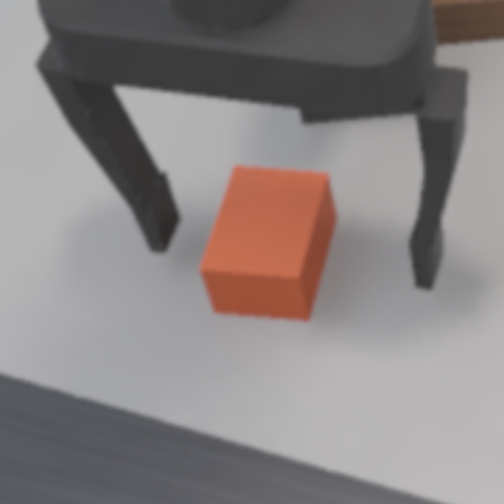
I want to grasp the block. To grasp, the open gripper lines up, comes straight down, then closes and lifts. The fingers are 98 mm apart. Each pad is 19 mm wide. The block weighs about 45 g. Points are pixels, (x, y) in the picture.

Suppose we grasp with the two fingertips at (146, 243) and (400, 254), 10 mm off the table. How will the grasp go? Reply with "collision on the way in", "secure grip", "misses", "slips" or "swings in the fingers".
secure grip
